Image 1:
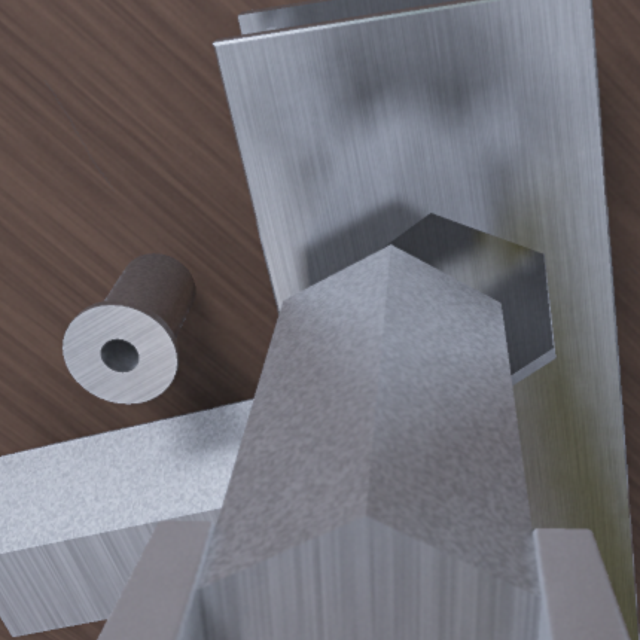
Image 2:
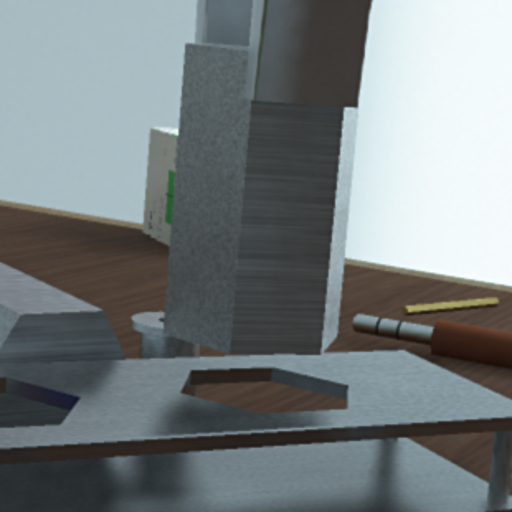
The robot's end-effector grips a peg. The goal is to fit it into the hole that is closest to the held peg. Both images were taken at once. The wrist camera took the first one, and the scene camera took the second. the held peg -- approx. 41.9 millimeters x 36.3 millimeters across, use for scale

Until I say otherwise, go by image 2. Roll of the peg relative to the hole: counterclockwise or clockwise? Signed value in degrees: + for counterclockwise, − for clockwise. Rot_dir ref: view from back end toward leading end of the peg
-9
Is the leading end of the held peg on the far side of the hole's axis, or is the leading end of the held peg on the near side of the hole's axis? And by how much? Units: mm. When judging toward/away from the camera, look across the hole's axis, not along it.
Far side, 8.7 mm
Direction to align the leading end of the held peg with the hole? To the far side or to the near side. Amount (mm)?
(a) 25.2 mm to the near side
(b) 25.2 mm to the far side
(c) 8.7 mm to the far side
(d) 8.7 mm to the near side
d
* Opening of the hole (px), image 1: (448, 320)
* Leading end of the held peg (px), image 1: (392, 355)
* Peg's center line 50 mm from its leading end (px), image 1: (376, 567)
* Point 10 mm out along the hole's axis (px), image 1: (448, 348)
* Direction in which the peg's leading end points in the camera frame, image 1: [0.04, -0.43, 0.90]
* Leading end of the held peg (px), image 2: (251, 335)
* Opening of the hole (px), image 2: (266, 389)
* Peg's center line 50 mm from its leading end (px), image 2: (270, 118)
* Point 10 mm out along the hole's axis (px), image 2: (270, 345)
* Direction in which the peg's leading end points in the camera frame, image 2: [-0.09, 0.98, 0.16]
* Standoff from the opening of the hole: 10.1 mm
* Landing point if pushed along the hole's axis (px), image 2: (248, 377)
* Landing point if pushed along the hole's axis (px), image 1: (394, 326)
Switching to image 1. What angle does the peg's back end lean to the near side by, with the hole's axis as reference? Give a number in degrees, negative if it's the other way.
0
